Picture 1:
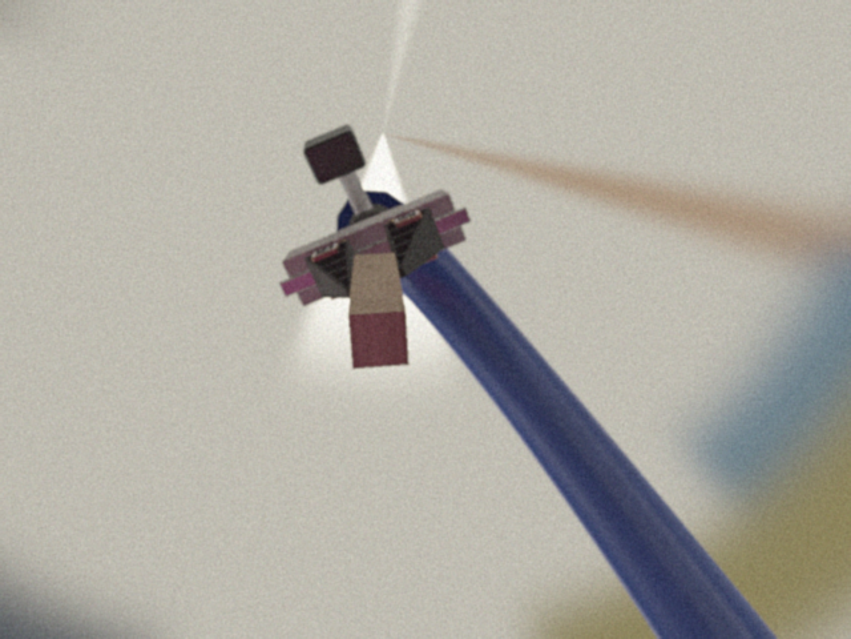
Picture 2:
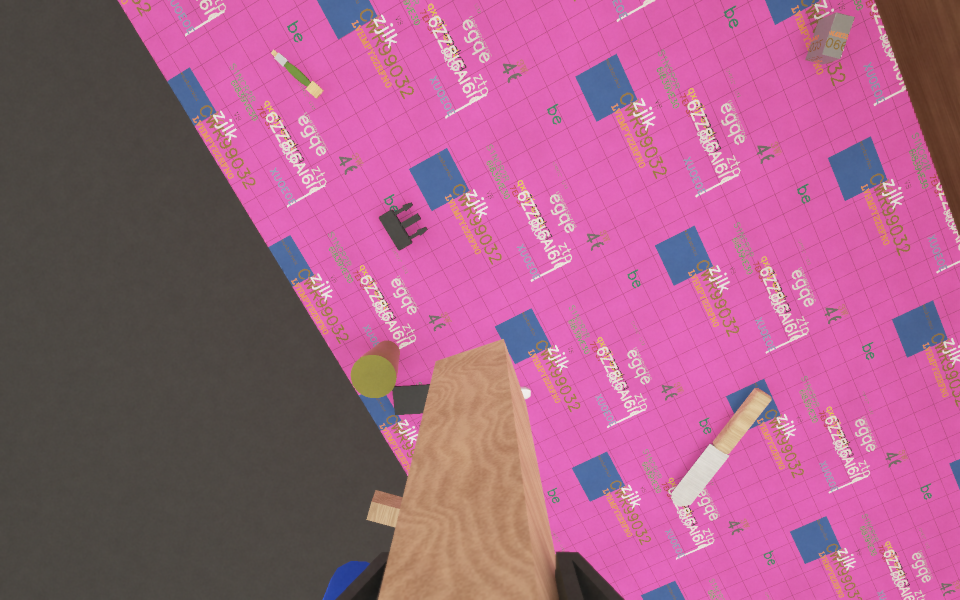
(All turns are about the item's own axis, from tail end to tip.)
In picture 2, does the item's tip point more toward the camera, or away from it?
Away
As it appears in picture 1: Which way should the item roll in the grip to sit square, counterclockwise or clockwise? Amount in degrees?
Counterclockwise, 18.9°
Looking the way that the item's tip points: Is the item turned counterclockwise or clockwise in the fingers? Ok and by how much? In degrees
Counterclockwise, 18.9°
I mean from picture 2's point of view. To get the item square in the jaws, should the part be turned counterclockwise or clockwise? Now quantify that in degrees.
Clockwise, 18.9°
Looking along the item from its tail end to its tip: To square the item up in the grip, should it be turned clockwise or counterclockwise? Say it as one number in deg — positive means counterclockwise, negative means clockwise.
-18.9
